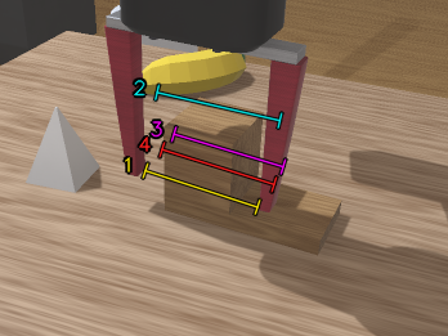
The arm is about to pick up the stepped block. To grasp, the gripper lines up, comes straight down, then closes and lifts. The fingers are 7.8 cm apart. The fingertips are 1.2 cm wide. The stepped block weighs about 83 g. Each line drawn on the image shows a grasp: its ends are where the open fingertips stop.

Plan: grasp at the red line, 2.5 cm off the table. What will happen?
It's held firmly, and lifts cleanly.
